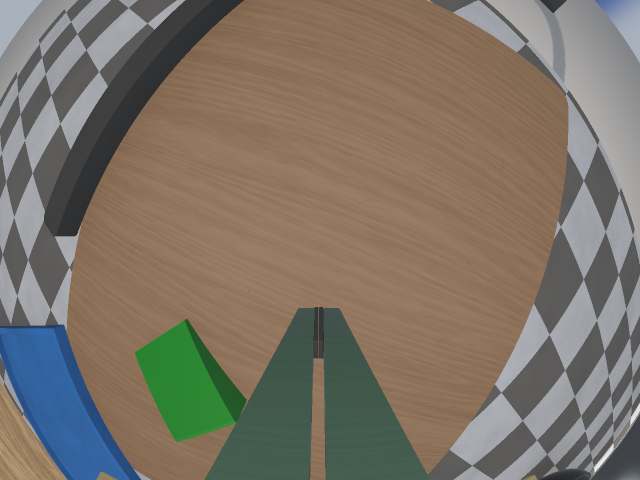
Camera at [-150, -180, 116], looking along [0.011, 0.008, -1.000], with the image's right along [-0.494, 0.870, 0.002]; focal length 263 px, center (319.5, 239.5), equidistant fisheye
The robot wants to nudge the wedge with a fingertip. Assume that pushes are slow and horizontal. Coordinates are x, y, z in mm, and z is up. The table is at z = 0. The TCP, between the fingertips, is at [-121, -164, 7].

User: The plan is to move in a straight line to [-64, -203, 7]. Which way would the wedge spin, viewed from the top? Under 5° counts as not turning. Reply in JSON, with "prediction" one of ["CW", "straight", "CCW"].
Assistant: {"prediction": "CCW"}

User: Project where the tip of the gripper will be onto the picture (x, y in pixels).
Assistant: [194, 365]

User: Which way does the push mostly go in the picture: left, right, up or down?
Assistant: left

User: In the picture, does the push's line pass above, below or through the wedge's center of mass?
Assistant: Above it
